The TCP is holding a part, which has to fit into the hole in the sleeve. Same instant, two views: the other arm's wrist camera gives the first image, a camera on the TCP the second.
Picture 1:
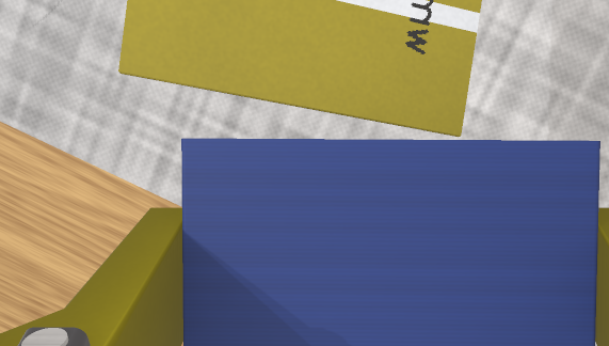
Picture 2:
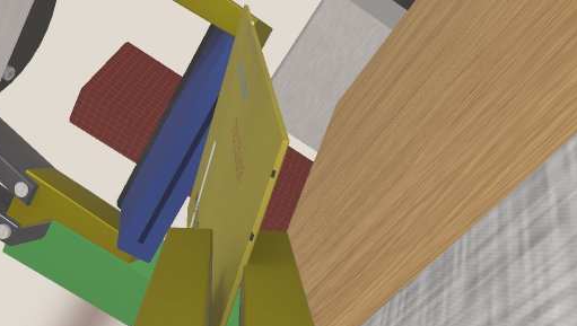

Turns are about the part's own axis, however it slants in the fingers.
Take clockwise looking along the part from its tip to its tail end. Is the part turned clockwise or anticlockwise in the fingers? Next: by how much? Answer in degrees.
Anticlockwise, 14 degrees
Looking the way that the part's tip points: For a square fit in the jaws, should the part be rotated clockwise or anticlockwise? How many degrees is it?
Anticlockwise, 14 degrees
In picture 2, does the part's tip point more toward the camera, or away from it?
Away
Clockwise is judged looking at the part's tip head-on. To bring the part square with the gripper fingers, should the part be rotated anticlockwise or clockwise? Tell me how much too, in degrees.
Clockwise, 14 degrees
